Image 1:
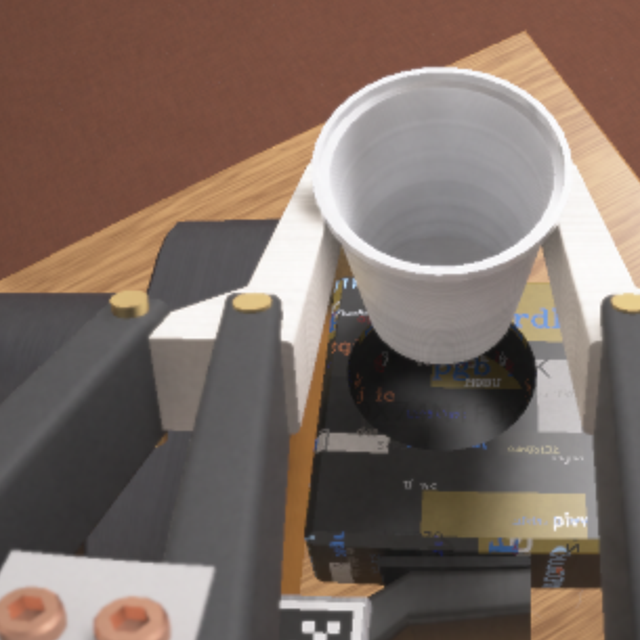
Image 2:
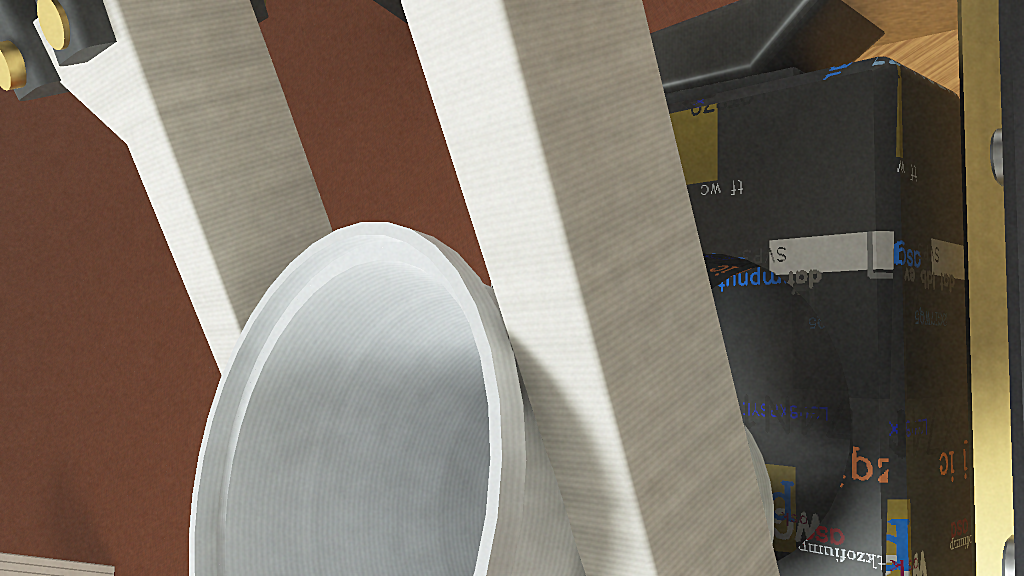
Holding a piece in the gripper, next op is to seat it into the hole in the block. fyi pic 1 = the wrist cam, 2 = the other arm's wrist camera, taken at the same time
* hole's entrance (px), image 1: (442, 369)
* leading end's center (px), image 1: (441, 297)
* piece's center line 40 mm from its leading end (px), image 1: (441, 163)
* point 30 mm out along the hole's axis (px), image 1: (442, 260)
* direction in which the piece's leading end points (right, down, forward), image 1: [-0.01, 0.58, 0.81]
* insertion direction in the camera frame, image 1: [-0.01, 0.71, 0.71]
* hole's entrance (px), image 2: (700, 410)
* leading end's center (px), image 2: (654, 513)
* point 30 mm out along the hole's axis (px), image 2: (499, 423)
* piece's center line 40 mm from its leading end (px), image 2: (317, 480)
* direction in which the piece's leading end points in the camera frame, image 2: [0.71, 0.23, 0.66]
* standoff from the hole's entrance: 9 mm
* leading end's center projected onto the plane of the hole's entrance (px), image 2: (704, 504)
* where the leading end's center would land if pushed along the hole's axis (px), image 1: (441, 326)
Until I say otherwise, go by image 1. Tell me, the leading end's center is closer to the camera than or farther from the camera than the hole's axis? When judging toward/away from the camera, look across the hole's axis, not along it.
farther
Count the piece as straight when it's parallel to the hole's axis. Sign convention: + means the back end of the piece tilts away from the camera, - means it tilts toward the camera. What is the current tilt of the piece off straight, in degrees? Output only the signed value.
-10
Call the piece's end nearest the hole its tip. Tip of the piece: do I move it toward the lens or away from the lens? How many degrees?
Toward the lens, 10°
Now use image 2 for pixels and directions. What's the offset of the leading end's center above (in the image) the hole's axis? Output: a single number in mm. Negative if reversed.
-10
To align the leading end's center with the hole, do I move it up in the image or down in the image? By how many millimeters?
up, 10 mm
